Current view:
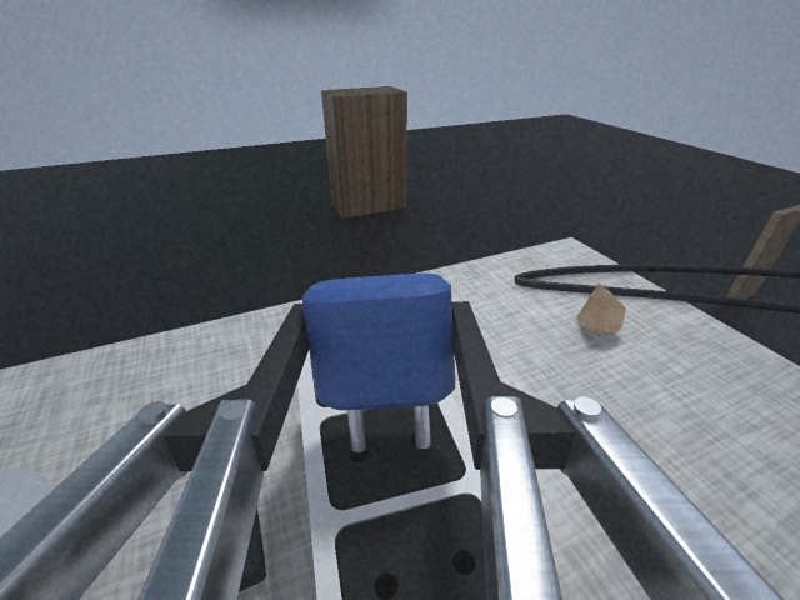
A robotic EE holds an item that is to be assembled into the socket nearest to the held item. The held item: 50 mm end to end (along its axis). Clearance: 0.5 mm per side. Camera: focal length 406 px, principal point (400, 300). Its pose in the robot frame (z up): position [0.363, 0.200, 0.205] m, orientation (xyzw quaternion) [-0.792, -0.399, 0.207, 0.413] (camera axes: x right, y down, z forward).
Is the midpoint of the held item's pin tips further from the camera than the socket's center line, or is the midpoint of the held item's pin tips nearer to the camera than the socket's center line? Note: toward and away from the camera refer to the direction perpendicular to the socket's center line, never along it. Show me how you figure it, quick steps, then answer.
Leading end at (391, 447), socket at (389, 446)
Gap along the axis ≈ 1.5 mm
Pushed straight in, it lands at (391, 450)
Its miss has a component of 4.9 px nearer to the camera
Scale that way ≈ 2.92 px/mm
Offset = 4.9 / 2.92 = 1.7 mm
Answer: Nearer
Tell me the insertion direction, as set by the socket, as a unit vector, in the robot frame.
[0.00, 0.00, -1.00]
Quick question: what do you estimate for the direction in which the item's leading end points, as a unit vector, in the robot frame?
[0.33, -0.15, -0.93]
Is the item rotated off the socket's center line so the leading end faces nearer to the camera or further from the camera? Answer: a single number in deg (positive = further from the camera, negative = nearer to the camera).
-21
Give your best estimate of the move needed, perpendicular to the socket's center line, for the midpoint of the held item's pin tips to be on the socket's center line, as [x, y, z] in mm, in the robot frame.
[-1.7, 0.5, 0.0]
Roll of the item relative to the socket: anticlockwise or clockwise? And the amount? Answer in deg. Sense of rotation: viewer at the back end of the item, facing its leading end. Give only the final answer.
Clockwise, 16 degrees
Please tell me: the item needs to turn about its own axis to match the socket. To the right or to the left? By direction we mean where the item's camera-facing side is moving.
Right
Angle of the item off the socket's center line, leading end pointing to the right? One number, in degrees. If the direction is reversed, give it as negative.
+4
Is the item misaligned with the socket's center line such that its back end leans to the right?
No
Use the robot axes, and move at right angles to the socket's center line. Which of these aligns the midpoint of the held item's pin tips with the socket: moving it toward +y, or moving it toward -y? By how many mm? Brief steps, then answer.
Move to the right ≈ -0.6 mm, along [0.57, 0.82, 0.00]
Move further from the camera ≈ 1.7 mm, along [-0.82, 0.57, 0.00]
y: -0.6 × 0.82 + 1.7 × 0.57 = 0.5 mm
Answer: +y, 0.5 mm
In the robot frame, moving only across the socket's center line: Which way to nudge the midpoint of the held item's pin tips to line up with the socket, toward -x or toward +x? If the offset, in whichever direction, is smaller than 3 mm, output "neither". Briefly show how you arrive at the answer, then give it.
Move to the right ≈ -0.6 mm, along [0.57, 0.82, 0.00]
Move further from the camera ≈ 1.7 mm, along [-0.82, 0.57, 0.00]
x: -0.6 × 0.57 + 1.7 × -0.82 = -1.7 mm
Answer: neither
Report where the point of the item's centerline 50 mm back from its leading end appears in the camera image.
(376, 281)
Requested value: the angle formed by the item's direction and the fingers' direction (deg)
106 degrees
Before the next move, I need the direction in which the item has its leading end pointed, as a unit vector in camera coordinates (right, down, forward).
[0.08, 0.97, 0.24]
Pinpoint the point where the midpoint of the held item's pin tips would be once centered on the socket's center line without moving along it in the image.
(389, 442)
